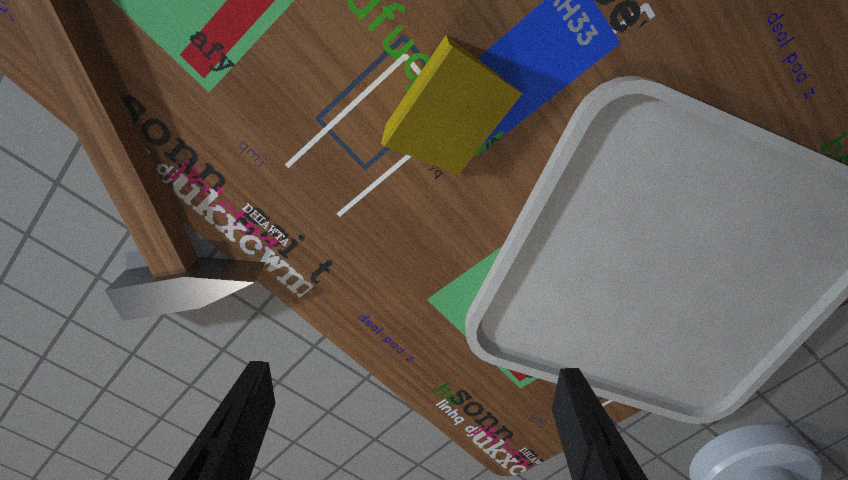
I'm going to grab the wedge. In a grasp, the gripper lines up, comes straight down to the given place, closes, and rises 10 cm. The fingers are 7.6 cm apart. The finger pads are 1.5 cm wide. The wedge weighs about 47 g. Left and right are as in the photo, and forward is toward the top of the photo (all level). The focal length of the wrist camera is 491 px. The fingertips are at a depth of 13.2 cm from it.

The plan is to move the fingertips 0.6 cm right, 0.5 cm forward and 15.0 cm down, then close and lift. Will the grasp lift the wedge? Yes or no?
No

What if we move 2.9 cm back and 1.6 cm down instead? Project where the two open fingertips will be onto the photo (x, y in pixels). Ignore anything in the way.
(299, 411) and (532, 416)

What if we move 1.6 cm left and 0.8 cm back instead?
(217, 405) and (492, 411)

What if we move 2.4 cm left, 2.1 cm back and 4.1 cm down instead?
(247, 342) and (456, 347)

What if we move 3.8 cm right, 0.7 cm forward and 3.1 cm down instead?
(416, 294) and (655, 299)
